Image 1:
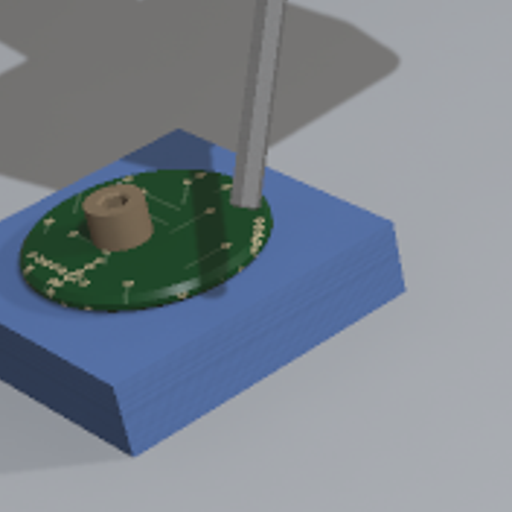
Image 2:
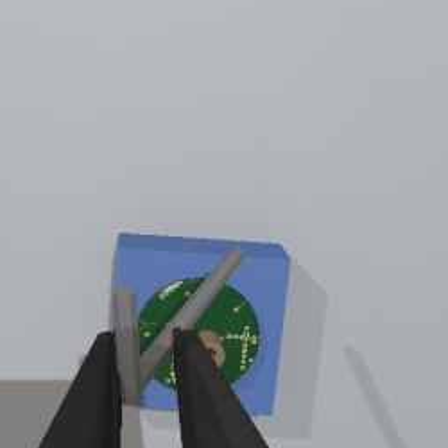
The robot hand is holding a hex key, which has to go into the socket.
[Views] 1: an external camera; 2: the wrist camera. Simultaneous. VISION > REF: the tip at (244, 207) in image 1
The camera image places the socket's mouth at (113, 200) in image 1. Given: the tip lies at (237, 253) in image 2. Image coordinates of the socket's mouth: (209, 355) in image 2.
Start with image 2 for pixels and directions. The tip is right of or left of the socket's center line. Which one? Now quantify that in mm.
15.9 mm right
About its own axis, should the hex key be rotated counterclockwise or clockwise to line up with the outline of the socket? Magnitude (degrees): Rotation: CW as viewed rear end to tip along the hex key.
Unclear from this view: somewhere between 10 degrees clockwise and 20 degrees counterclockwise. A closer look or another angle would help.
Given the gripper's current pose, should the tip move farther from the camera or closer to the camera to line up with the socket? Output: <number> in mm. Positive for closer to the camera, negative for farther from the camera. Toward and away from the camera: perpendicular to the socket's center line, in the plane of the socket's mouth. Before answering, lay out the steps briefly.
Image 2: tip at (237, 253), socket at (209, 355)
Image 1: tip at (244, 207), socket at (113, 200)
Let g be the gap along the axis, d the offset away from image 2's camera, and s the offset to the right in image 2
s ≈ 15.9 mm
In image 2 it looks -22.8 mm out along the axis: 0.55 g + 0.83 d - 0.07 s = -22.8
In image 1 it looks -4.8 mm out along the axis: 0.89 g + 0.29 d - 0.36 s = -4.8
Solving: g = 12.2 mm, d = -34.2 mm
Answer: -34.2
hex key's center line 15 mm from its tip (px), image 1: (259, 94)
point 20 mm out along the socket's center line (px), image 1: (80, 77)
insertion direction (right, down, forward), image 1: [0.09, 0.77, 0.63]
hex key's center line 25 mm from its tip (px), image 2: (199, 301)
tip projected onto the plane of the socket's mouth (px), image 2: (229, 235)
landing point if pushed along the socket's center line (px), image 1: (262, 285)
